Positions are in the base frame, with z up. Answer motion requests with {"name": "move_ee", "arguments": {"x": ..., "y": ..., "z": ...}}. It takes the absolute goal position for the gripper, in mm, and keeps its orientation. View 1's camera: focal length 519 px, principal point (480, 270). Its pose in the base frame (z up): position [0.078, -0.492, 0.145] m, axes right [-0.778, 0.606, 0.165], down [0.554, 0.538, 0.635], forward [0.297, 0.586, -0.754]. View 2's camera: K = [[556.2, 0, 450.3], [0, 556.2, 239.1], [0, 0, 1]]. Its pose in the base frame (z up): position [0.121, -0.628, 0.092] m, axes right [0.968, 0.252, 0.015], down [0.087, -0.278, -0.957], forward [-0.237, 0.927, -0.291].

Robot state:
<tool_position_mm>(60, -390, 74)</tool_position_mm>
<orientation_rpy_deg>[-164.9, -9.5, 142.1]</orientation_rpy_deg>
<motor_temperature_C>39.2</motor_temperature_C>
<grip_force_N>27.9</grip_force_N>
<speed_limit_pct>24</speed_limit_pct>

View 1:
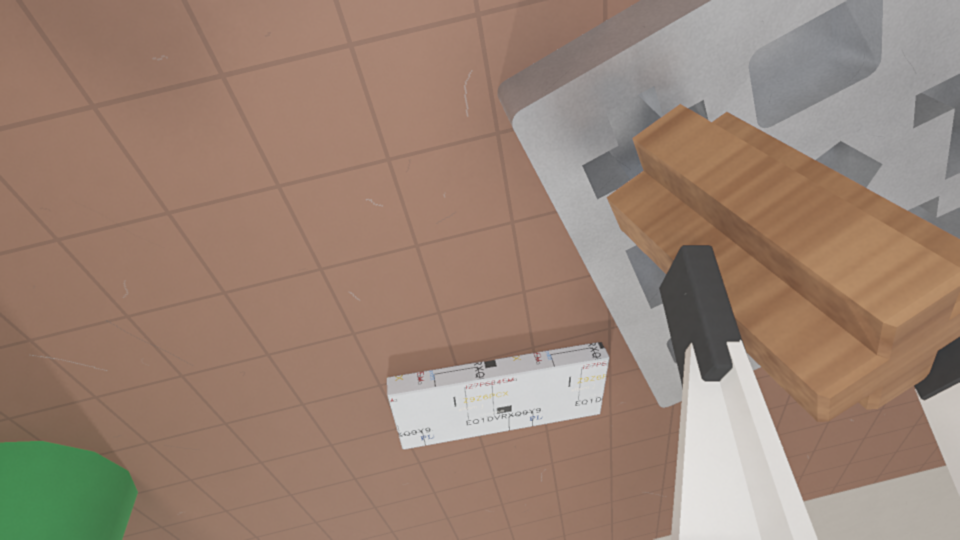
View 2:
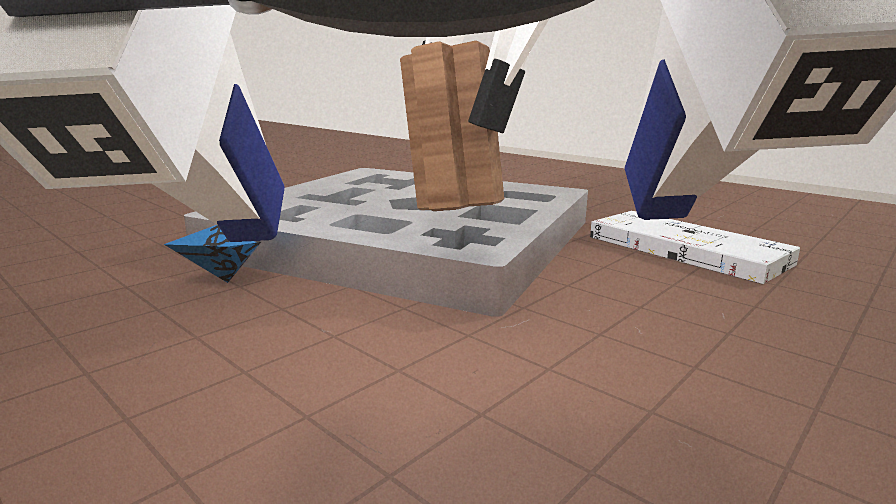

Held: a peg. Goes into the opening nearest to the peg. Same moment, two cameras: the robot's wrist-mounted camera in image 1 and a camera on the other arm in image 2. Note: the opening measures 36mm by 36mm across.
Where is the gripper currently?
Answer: (60, -390, 74)
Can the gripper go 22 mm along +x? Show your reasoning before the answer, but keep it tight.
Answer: Now at (60, -390, 74)
Move by (22, 0, 0)
x: 60 + 22 = 82
y: -390 + 0 = -390
z: 74 + 0 = 74
So: {"name": "move_ee", "arguments": {"x": 82, "y": -390, "z": 74}}
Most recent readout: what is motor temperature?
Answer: 39.2 C
